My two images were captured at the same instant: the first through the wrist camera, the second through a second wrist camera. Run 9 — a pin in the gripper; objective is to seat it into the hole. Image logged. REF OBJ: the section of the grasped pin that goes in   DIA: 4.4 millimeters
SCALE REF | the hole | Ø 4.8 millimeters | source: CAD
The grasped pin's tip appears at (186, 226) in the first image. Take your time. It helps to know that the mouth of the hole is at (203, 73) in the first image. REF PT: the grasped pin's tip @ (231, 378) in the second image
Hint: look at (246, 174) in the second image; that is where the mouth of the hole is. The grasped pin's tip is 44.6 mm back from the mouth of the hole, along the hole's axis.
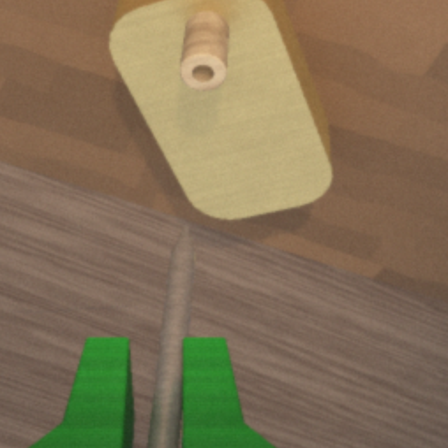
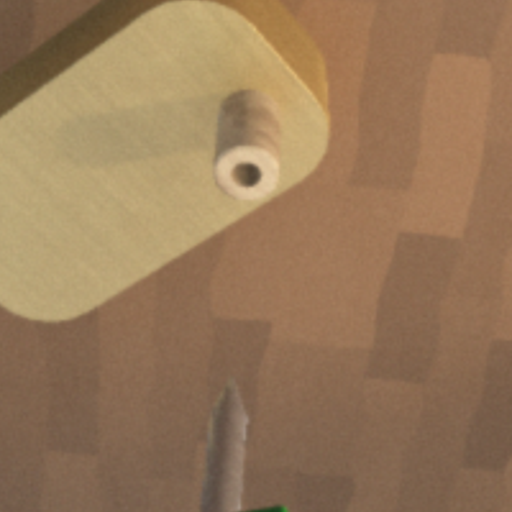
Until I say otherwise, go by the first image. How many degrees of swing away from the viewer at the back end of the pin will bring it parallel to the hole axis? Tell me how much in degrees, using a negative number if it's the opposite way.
-1
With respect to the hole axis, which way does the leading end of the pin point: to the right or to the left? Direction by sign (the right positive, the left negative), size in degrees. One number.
0
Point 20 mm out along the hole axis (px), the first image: (197, 134)
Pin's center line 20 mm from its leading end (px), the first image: (176, 320)
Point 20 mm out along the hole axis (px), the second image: (242, 256)
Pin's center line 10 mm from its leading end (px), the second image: (226, 438)
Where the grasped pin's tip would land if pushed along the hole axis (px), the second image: (243, 173)
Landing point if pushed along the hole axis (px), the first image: (201, 74)
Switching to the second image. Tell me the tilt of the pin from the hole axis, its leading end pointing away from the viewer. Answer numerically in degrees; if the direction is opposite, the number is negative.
0
